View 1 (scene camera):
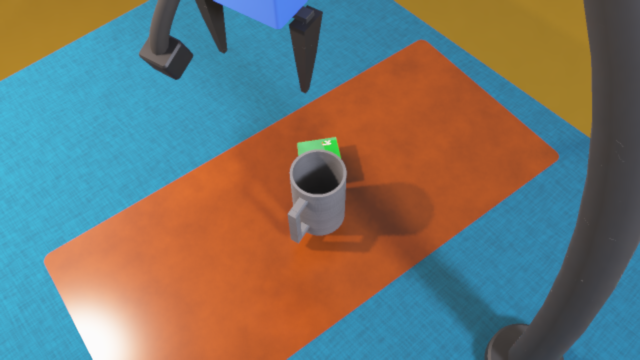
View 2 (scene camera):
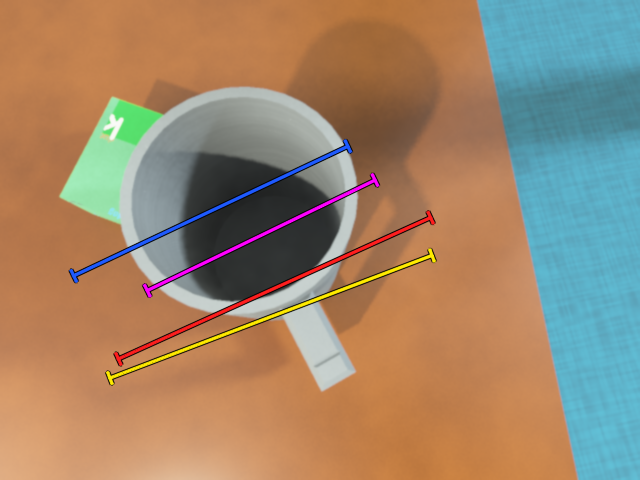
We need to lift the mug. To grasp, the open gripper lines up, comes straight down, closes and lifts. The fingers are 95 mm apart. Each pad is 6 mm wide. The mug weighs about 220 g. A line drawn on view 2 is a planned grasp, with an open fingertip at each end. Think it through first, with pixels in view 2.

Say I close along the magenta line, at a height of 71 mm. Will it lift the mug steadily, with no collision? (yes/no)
Open fingertips: (147, 290) and (375, 180)
Way in: clear.
The fingers overlap it by 34 mm from their tips.
Width at the pads: 69 mm
Once gripped, the pads press on it head-on.
Weight: about 220 g
Center of mass: (270, 248), 2 mm horizontally from the middle of where it's gripped
The pads can hold that.
Answer: yes
